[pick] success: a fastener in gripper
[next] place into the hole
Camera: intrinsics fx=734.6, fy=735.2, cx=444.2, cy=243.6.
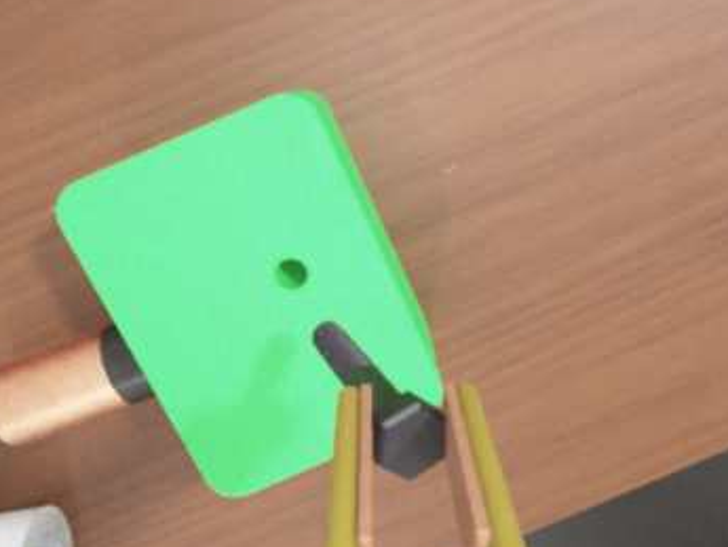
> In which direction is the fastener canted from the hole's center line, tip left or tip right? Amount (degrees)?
Left, 18 deg
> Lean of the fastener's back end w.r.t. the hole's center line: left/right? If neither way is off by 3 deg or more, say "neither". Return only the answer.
Right
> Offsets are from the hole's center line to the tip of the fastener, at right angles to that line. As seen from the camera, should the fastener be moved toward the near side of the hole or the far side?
near
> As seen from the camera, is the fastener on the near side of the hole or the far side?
far
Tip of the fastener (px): (327, 335)
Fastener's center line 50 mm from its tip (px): (404, 429)
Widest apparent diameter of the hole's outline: 33 px
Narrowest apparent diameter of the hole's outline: 31 px
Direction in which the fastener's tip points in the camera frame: [-0.41, -0.21, 0.89]
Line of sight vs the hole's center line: 16 deg
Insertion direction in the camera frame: [-0.10, -0.22, 0.97]
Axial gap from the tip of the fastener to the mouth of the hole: 25 mm
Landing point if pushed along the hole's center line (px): (332, 303)
